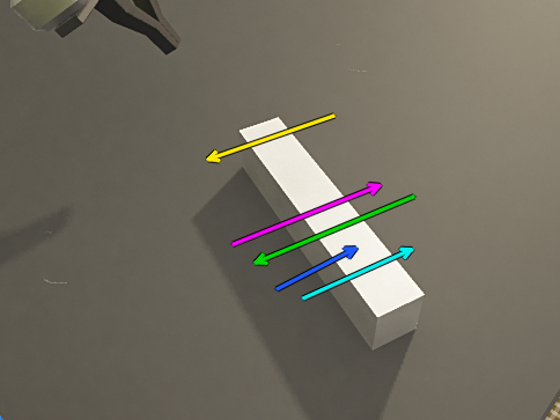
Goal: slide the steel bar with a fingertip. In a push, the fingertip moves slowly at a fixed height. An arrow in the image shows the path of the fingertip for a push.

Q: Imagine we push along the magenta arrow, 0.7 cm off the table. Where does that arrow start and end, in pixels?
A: From (233, 244) to (379, 185)

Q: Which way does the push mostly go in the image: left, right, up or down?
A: right

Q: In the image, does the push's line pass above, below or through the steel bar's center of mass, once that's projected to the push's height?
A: Above it

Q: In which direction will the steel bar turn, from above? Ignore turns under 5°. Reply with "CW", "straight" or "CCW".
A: CW
